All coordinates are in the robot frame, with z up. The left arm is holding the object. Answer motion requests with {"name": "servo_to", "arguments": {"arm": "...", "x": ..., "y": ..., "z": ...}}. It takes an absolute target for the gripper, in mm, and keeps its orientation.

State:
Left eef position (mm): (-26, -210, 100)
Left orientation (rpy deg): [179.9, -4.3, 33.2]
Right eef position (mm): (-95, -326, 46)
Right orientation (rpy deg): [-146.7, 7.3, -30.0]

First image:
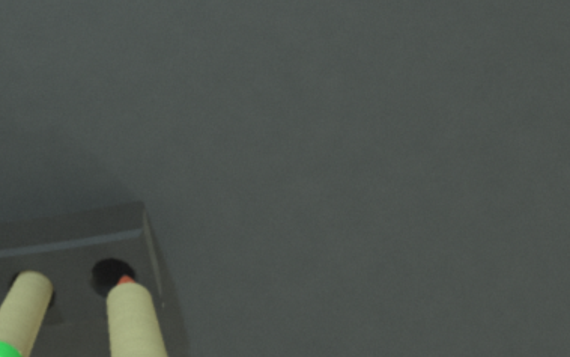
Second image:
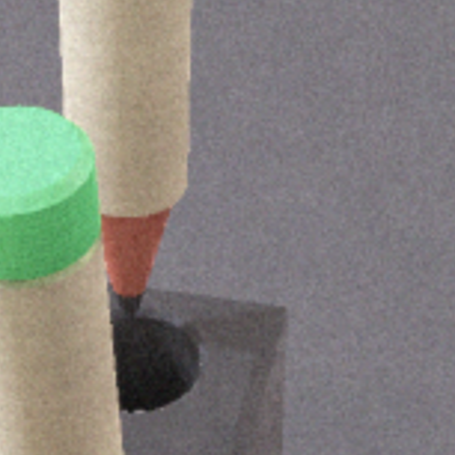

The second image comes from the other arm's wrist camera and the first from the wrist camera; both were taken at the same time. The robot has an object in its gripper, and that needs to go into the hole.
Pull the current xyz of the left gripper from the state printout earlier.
(-26, -210, 100)
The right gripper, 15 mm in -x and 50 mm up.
{"name": "servo_to", "arguments": {"arm": "right", "x": -110, "y": -326, "z": 96}}
